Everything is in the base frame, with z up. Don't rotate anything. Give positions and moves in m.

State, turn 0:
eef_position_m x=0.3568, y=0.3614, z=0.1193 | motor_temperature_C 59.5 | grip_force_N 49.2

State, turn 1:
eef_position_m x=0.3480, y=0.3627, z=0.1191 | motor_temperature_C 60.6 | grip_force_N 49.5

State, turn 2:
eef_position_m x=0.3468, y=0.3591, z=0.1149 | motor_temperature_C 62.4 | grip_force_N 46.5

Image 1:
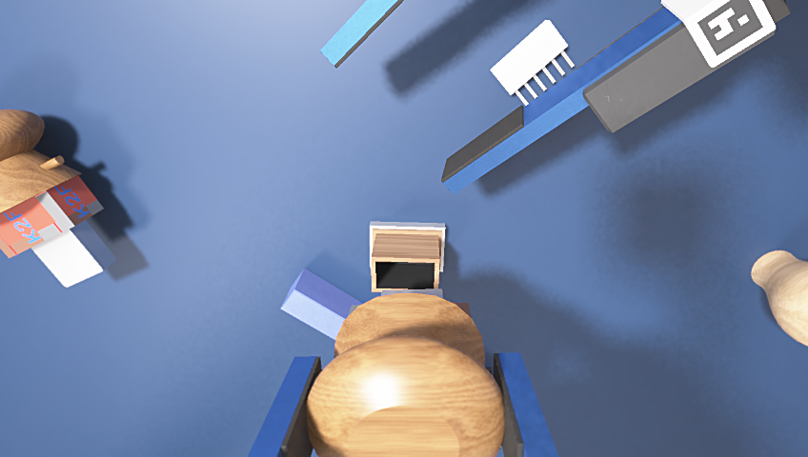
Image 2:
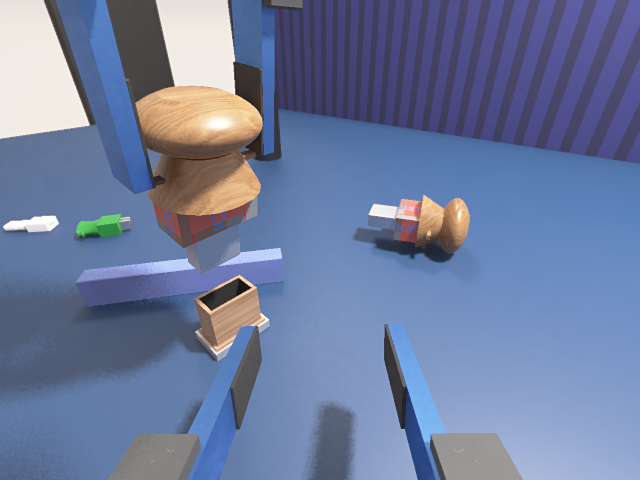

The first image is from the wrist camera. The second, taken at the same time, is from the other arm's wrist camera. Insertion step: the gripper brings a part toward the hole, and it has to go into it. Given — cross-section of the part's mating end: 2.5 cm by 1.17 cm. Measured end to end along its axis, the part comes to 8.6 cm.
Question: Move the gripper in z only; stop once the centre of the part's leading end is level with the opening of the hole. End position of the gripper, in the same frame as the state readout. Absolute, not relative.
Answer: x=0.3468, y=0.3591, z=0.0848
